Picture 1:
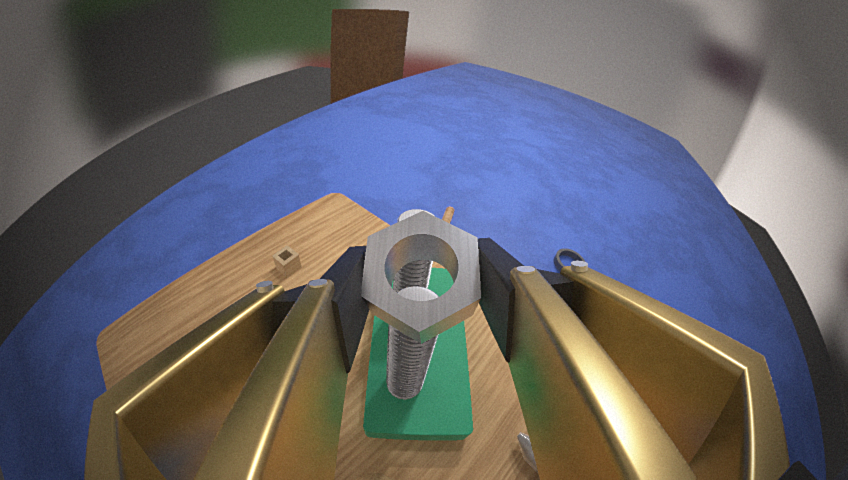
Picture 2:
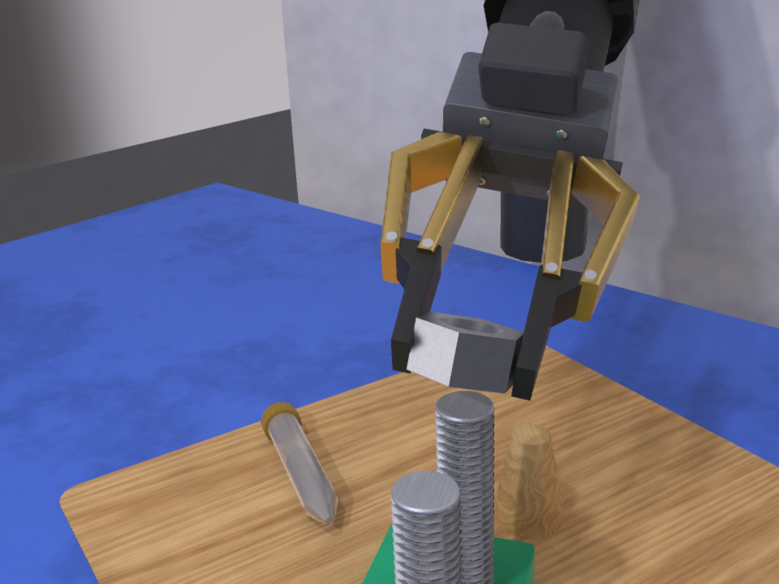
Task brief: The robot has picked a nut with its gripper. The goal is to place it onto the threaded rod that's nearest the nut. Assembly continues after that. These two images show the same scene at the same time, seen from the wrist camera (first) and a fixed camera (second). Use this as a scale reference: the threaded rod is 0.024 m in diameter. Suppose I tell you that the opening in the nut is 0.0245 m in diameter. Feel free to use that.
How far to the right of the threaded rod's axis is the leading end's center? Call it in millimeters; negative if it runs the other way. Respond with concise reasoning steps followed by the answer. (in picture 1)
Leading end at (422, 287), threaded rod at (417, 306)
Gap along the axis ≈ 12.4 mm
Pushed straight on, it lands at (419, 306)
Its miss has a component of 2.1 px right
Scale that way ≈ 2.38 px/mm
Offset = 2.1 / 2.38 = 0.9 mm
So: 0.9

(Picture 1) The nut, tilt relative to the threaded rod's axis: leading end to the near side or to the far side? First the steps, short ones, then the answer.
Leading end at (422, 287)
20 mm back along its center line: (421, 266)
If it were straight, that would be at (429, 251)
The difference has a component of 13.6 px to the near side
At about 2.1 px/mm, that's 13.6 / 2.1 = 6.5 mm
Its back end leans asin(6.5 / 20) = 19° that way, so its leading end points to the far side
So: Far side

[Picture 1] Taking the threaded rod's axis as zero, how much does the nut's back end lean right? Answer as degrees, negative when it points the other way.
-5

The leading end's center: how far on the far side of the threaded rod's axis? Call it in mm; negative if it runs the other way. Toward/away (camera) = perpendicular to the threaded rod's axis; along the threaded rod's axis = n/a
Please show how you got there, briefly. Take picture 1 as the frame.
Picture 1: leading end at (422, 287), threaded rod at (417, 306)
Picture 2: leading end at (461, 376), threaded rod at (464, 404)
Let g be the gap along the axis, d the offset away from picture 1's camera, and s the offset to the right in picture 1
s ≈ 0.9 mm
In picture 1 it looks 7.6 mm out along the axis: 0.58 g + 0.81 d = 7.6
In picture 2 it looks 10.7 mm out along the axis: 0.86 g - 0.47 d + 0.18 s = 10.7
Solving: g = 12.5 mm, d = 0.4 mm
So: 0.4
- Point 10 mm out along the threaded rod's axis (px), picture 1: (419, 292)
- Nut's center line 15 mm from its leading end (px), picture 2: (468, 339)
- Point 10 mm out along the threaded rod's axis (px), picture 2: (464, 382)
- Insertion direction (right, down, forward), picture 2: [0.04, 0.92, 0.39]
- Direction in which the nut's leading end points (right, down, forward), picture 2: [-0.18, 0.98, 0.14]
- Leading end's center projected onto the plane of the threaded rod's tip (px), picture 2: (461, 404)
